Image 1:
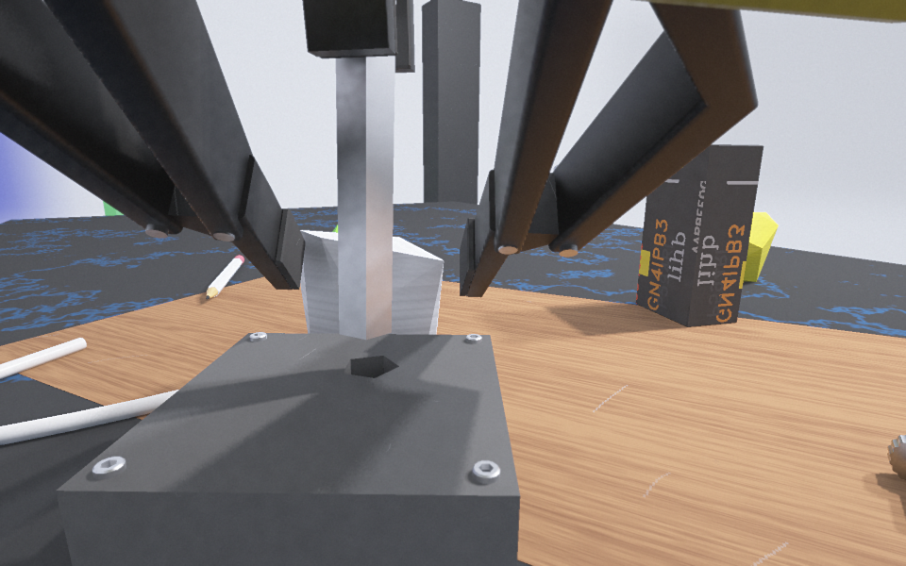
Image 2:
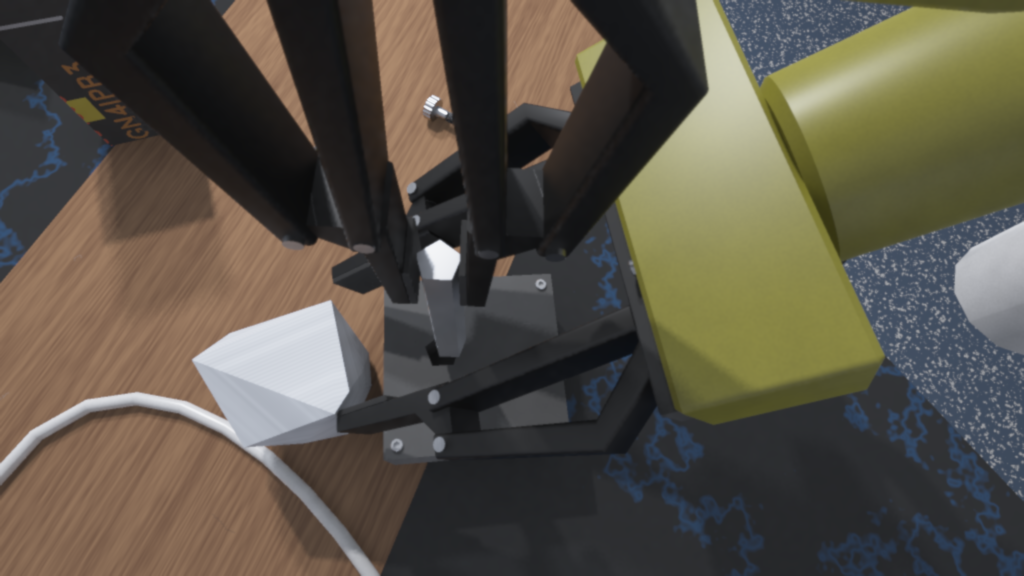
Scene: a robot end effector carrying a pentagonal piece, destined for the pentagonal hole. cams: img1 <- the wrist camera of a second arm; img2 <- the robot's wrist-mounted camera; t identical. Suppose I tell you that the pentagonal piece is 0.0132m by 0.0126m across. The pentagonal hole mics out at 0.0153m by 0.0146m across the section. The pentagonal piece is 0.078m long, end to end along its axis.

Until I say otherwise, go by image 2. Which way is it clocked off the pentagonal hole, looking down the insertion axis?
Clockwise

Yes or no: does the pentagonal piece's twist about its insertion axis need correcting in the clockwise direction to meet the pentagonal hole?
No

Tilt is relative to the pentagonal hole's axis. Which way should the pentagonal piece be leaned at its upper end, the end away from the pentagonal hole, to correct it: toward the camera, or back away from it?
Toward the camera

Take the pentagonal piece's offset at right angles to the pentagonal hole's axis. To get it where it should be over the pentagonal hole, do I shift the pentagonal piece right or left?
left
